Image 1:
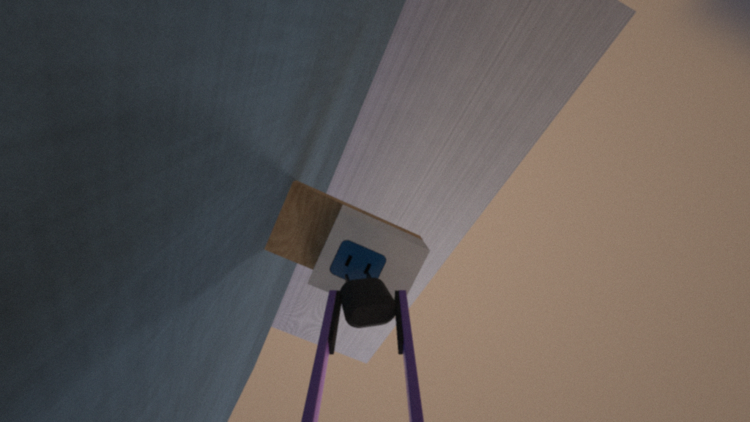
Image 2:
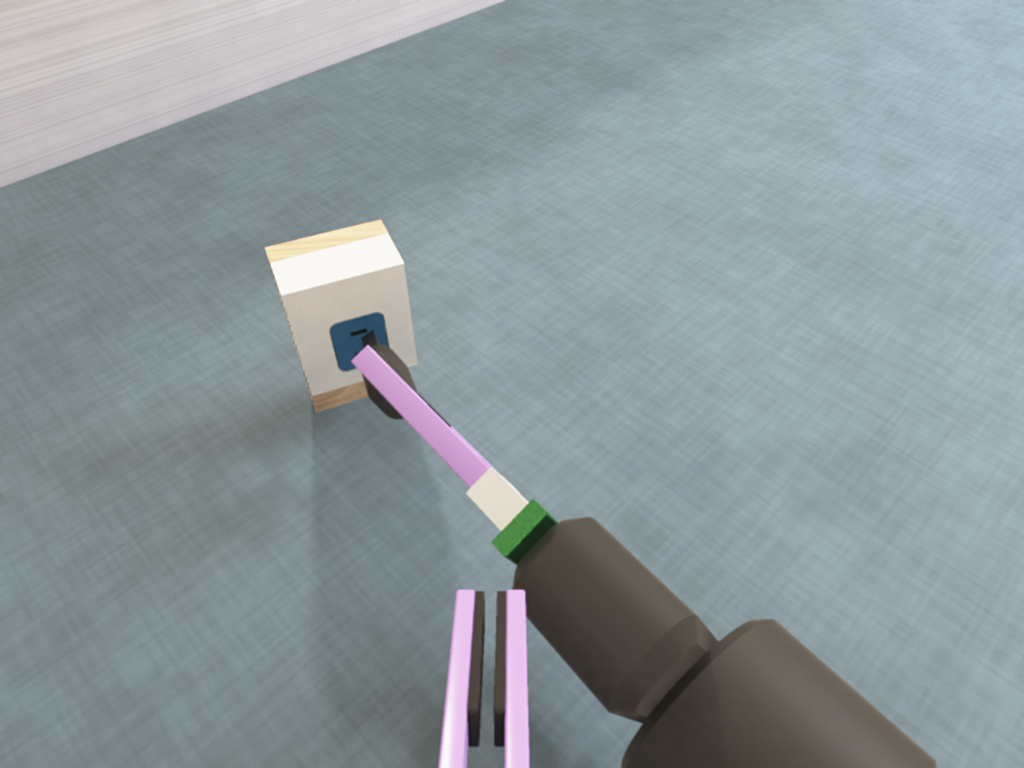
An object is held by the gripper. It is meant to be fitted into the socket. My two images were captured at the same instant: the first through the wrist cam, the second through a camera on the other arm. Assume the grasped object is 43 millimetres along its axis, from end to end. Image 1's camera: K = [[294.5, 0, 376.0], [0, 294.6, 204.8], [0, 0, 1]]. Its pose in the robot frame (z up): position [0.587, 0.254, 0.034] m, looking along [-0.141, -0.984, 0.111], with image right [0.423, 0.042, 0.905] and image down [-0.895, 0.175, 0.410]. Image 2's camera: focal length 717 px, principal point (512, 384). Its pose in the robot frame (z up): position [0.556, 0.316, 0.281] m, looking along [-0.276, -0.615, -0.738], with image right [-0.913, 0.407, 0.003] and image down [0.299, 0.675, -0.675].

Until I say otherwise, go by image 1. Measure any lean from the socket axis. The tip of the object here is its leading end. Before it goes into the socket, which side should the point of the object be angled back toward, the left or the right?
It should be angled back toward the right.
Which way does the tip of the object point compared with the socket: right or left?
Left
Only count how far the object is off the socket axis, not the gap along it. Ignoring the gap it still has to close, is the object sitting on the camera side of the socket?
No
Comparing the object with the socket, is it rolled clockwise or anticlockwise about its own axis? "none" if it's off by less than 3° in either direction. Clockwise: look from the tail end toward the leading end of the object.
Anticlockwise
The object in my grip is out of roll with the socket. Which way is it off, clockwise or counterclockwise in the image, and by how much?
Counterclockwise, by 25°.
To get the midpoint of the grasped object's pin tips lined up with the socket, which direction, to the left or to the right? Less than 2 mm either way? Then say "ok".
ok
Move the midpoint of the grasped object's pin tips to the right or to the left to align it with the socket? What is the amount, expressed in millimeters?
Right, 0.3 mm
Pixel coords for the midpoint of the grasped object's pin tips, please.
(356, 277)
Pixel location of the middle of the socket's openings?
(358, 264)
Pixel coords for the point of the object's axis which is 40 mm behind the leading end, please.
(371, 311)
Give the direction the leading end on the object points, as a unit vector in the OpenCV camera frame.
[-0.23, -0.17, 0.96]
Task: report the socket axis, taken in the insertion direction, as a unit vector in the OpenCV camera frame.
[-0.04, -0.17, 0.98]
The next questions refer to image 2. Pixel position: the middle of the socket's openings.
(361, 342)
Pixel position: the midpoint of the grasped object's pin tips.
(376, 343)
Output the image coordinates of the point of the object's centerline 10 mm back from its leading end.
(380, 356)
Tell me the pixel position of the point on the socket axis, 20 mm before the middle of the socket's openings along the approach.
(373, 373)
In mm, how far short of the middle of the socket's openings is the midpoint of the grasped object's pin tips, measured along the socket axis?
5.3 mm
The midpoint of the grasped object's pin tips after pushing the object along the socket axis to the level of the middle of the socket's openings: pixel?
(372, 336)
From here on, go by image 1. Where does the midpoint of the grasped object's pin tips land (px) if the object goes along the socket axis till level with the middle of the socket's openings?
(357, 274)
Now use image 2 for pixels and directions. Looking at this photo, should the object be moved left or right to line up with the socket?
It should be moved left.
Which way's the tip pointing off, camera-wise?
Away from the camera.
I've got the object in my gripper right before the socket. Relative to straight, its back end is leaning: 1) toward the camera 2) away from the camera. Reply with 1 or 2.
1
